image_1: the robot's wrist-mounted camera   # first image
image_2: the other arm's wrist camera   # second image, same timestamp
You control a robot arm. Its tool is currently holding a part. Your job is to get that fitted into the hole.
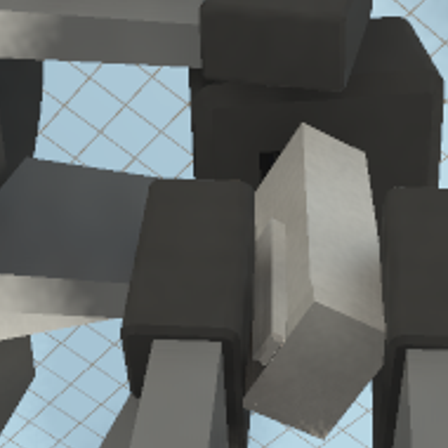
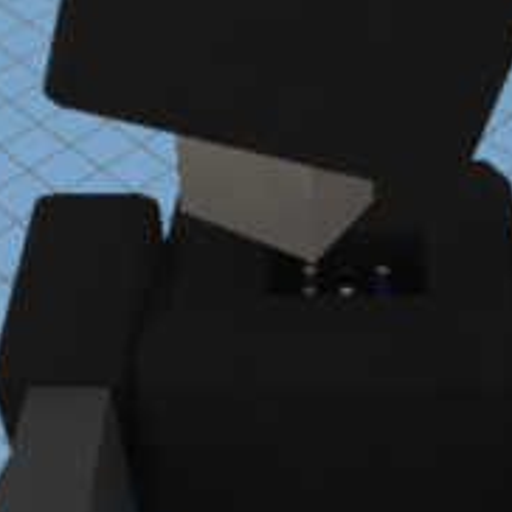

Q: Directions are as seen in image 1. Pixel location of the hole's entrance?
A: [296, 192]
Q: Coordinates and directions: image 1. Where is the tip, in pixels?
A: [307, 174]
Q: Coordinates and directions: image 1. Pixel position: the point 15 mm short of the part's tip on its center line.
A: [313, 265]
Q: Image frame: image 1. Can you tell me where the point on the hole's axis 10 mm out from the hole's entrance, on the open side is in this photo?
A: [310, 248]
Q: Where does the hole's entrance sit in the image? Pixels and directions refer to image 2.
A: [346, 261]
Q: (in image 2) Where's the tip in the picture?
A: [277, 208]
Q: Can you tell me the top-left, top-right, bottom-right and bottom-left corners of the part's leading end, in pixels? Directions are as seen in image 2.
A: [180, 213], [244, 158], [372, 204], [314, 266]
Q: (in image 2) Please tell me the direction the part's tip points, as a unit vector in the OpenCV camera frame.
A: [-0.01, 0.90, 0.44]
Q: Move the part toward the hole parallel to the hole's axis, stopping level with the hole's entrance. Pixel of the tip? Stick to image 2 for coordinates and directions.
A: [278, 256]
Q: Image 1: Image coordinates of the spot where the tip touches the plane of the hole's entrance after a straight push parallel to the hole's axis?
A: [302, 155]
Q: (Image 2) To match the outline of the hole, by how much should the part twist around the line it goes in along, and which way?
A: Anticlockwise, 30°.
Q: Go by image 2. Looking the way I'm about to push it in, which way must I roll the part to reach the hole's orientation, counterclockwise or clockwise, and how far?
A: Counterclockwise, 30°.
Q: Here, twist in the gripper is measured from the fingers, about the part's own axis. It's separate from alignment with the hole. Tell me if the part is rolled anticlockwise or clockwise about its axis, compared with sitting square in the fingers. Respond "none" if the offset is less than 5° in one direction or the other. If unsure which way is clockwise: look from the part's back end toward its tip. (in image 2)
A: Clockwise
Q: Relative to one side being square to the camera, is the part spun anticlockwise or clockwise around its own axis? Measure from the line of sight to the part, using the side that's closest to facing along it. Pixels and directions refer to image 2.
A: Clockwise
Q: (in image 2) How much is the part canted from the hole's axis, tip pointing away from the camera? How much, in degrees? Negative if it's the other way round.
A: +7
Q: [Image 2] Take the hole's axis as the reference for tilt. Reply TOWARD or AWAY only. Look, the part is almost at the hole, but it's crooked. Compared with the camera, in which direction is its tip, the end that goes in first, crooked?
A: AWAY
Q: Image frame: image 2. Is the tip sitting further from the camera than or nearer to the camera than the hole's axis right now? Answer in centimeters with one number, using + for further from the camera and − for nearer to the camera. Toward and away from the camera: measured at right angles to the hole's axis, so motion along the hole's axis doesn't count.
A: +0.08
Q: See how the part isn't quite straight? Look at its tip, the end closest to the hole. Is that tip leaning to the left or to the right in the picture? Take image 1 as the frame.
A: Right
